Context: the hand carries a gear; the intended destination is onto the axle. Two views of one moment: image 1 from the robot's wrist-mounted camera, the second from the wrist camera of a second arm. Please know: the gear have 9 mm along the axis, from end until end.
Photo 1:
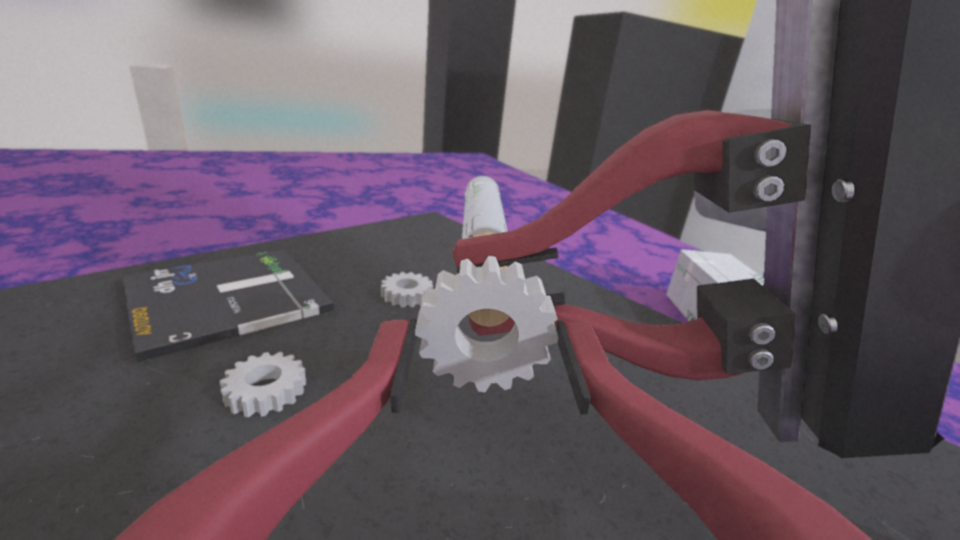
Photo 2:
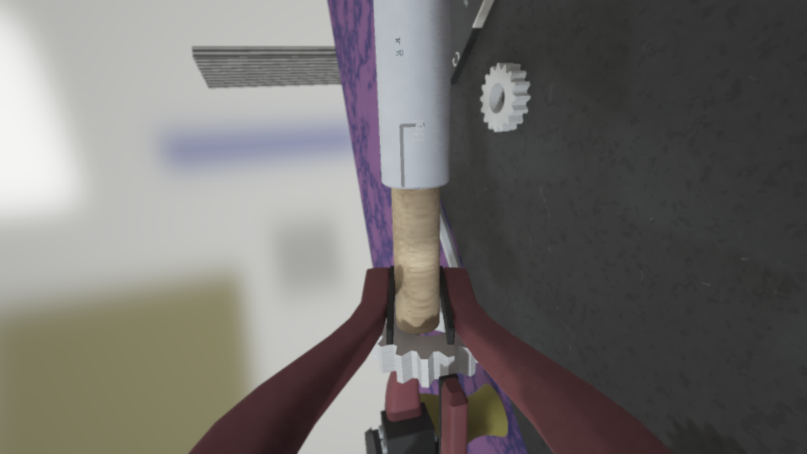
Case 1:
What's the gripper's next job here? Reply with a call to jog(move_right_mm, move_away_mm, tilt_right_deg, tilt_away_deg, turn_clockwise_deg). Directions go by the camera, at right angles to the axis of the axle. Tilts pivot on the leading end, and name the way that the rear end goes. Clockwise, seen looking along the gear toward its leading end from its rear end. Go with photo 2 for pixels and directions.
jog(-3.0, -1.7, -1, 0, 0)
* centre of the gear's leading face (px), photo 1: [486, 317]
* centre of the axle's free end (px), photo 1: [489, 305]
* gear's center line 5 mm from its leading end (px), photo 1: [486, 327]
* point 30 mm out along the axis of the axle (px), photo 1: [494, 375]
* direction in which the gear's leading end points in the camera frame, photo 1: [-0.01, -0.43, 0.90]
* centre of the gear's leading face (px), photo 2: [427, 320]
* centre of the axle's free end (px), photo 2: [417, 321]
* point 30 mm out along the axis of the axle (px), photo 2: [419, 400]
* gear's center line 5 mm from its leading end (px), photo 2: [428, 333]
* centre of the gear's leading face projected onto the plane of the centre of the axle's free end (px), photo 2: [427, 318]
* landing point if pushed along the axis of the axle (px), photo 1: [486, 316]
